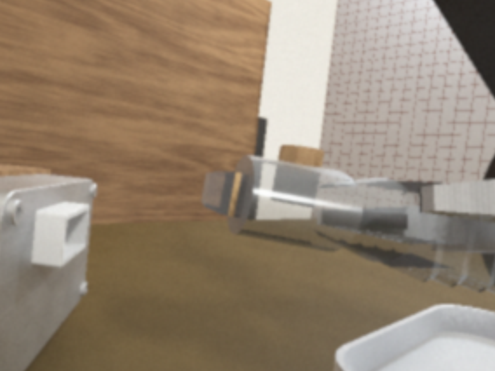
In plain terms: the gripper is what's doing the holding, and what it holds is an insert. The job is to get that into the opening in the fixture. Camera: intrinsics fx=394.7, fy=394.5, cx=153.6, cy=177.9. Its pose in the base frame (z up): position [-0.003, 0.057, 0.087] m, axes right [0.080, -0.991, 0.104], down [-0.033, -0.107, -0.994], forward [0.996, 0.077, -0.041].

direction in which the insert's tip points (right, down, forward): [-0.98, -0.18, 0.07]
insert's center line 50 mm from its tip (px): (388, 220)
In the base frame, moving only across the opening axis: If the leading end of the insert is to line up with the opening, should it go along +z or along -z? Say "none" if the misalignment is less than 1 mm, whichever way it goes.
-z
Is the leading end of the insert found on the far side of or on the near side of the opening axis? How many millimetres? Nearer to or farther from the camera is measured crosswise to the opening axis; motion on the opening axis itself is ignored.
Unclear from this view: somewhere between 29.0 mm to the near side and 19.0 mm to the near side. A closer look or another angle would help.
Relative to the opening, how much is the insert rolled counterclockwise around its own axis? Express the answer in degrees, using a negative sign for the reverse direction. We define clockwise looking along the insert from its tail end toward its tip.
-1
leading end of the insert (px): (205, 188)
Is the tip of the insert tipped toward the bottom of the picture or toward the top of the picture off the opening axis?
up
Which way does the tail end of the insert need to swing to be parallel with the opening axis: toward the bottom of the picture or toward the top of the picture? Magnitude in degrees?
up, 4 degrees
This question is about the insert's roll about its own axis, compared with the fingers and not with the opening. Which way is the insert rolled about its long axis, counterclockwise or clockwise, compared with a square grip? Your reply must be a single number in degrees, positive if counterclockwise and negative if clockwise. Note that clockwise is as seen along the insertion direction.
9
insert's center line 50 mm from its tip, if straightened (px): (390, 208)
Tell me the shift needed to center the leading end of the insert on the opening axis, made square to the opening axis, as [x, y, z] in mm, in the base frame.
[18.6, 0.0, -20.7]
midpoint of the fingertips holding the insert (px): (358, 210)
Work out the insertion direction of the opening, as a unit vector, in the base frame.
[0.00, 1.00, 0.00]
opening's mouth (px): (76, 233)
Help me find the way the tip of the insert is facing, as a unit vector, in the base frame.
[0.00, 1.00, 0.07]
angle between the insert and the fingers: 7 degrees
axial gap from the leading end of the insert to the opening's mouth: 40.1 mm
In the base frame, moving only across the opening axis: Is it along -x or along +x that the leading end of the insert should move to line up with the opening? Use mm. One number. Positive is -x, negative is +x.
-18.6
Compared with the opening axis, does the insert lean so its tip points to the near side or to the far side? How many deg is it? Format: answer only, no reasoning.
near side, 1 degree
